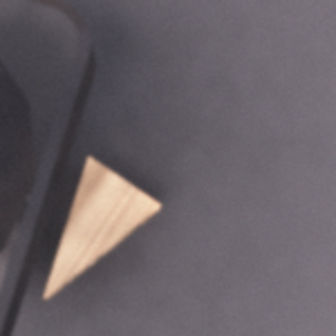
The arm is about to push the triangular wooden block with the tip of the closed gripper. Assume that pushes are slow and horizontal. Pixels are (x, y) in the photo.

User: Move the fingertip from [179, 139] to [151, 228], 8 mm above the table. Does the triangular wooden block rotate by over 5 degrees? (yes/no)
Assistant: yes
